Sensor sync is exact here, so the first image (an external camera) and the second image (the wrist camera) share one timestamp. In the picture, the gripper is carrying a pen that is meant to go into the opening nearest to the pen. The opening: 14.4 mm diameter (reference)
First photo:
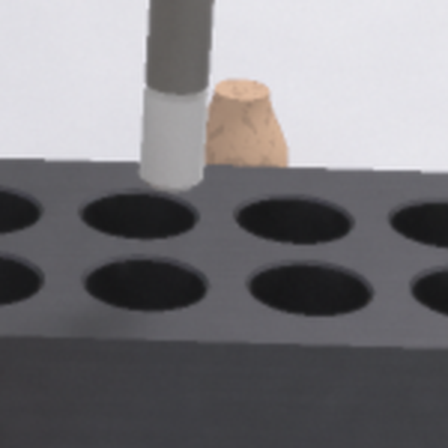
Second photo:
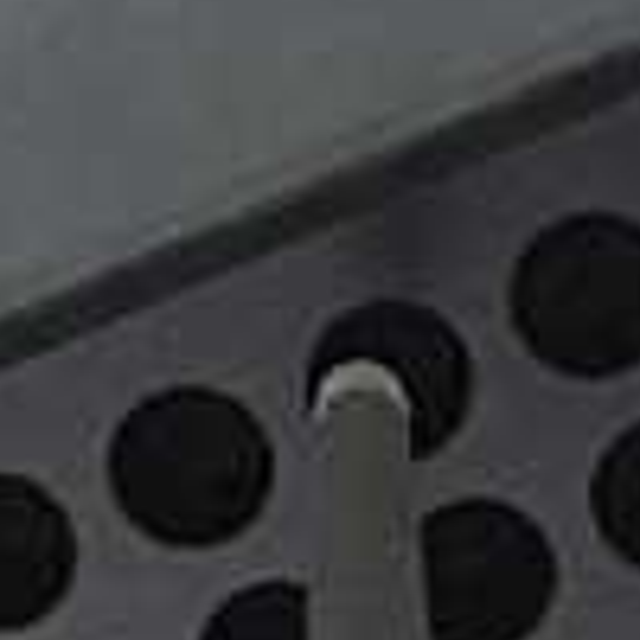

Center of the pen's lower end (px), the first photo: (170, 182)
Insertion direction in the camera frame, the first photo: [-0.05, 0.94, 0.33]
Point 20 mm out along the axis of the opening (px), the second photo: (394, 427)
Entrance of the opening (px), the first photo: (145, 282)
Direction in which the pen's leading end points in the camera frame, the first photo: [-0.05, 0.94, 0.33]
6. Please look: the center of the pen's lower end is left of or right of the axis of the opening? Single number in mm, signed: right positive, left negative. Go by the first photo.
2.3
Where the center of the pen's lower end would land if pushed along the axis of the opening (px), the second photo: (360, 374)
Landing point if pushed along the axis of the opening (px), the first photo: (164, 289)
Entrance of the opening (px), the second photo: (390, 383)
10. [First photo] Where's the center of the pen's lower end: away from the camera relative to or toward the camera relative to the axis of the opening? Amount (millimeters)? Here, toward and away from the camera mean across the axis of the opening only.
1.6 mm toward
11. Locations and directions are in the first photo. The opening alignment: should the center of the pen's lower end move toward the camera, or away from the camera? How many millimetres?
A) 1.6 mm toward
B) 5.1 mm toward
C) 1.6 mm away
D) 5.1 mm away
C
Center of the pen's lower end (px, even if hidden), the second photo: (361, 403)
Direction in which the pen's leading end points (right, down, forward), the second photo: [-0.01, -0.31, 0.95]
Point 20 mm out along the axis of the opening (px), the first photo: (154, 126)
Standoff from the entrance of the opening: 13.8 mm
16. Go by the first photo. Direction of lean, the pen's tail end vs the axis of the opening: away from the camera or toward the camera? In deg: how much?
0°
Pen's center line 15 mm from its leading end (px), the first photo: (178, 62)
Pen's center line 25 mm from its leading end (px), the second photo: (363, 465)
